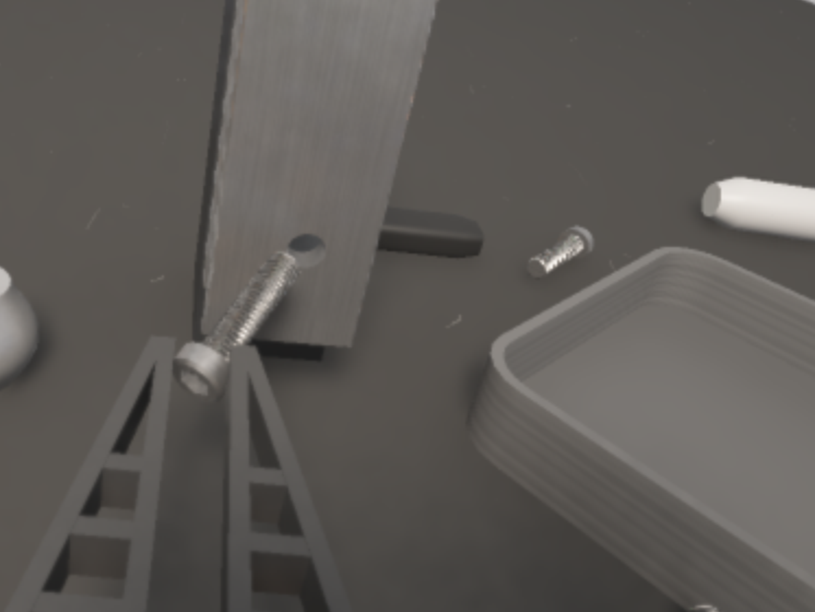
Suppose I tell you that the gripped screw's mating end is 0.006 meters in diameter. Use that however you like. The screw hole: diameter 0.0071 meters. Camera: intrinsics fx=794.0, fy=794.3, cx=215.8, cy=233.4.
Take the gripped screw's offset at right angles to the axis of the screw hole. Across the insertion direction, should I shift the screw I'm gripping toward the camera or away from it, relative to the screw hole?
I should shift it away from the camera.

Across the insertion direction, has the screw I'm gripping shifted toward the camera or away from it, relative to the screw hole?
It has shifted toward the camera.

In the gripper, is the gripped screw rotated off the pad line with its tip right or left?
Right

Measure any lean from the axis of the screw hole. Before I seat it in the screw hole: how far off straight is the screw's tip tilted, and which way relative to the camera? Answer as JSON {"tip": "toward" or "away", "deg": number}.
{"tip": "toward", "deg": 9}

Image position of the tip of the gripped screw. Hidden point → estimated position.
[285, 264]

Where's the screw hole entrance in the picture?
[306, 251]

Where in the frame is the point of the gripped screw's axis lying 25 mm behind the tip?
[205, 368]

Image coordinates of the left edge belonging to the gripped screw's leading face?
[271, 260]

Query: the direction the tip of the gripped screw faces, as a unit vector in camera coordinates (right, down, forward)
[0.54, -0.61, 0.58]

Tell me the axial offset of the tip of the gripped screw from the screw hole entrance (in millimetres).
8.0 mm

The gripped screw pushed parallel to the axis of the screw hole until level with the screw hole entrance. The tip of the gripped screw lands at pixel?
[282, 240]
